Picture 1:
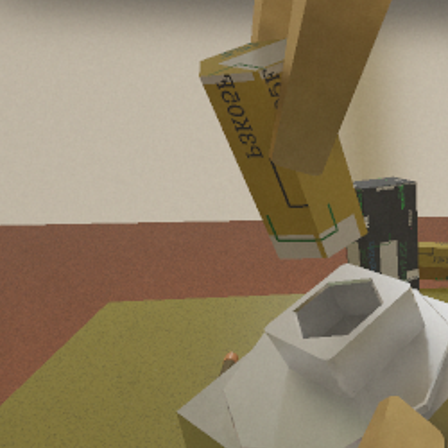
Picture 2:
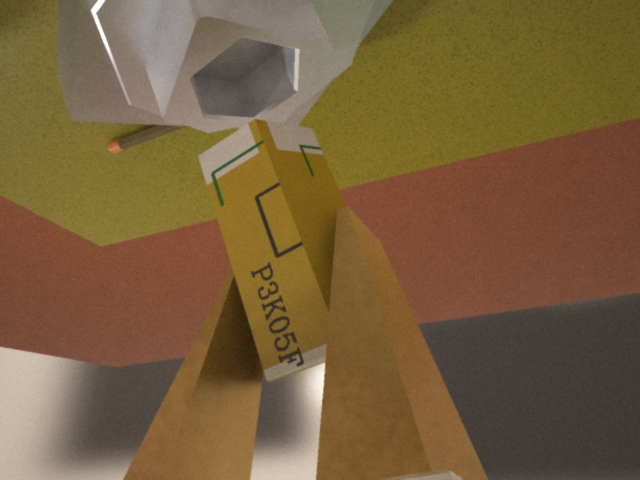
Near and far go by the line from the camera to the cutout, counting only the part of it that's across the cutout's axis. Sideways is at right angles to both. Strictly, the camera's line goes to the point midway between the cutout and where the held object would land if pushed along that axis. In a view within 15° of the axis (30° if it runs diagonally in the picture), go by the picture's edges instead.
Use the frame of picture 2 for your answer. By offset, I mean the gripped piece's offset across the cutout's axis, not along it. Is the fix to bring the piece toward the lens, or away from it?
Away from the lens, 4.4 mm.
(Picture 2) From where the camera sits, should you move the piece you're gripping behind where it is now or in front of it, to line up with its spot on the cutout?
Behind
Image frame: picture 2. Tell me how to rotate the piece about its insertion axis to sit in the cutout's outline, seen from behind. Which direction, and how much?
Counterclockwise, 3 degrees
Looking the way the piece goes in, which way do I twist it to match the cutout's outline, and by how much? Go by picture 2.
Counterclockwise, 3°
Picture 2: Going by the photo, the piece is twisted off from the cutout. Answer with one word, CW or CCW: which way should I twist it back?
CCW
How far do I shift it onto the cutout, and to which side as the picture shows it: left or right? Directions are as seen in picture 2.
6.0 mm to the right
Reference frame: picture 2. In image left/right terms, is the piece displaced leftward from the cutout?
Yes
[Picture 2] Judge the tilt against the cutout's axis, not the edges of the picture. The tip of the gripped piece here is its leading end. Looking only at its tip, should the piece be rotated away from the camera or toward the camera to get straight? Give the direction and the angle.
Toward the camera, 5°
